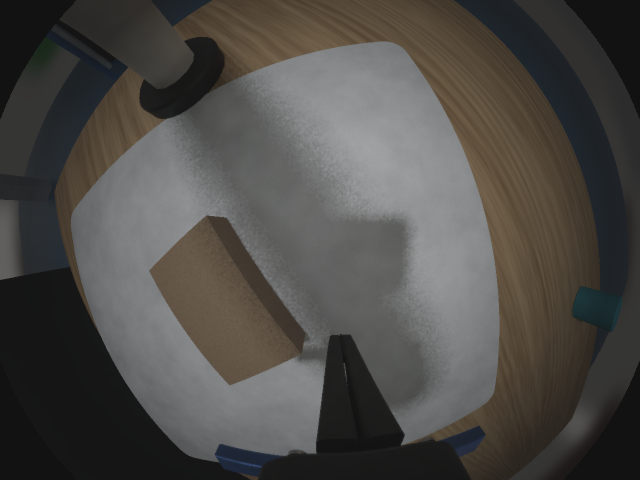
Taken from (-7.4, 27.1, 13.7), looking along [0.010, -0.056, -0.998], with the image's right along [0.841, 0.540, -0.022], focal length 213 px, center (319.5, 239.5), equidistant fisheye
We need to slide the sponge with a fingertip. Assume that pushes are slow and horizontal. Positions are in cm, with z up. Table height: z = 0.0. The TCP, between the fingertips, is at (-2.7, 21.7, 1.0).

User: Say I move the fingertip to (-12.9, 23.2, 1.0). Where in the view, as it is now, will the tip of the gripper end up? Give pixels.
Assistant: (221, 235)

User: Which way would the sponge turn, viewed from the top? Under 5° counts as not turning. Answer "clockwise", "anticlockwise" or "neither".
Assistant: anticlockwise

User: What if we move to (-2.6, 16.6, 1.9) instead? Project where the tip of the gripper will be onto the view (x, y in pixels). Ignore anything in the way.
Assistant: (301, 391)

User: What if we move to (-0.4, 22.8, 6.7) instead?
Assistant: (401, 396)

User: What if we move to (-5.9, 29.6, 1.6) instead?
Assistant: (369, 206)
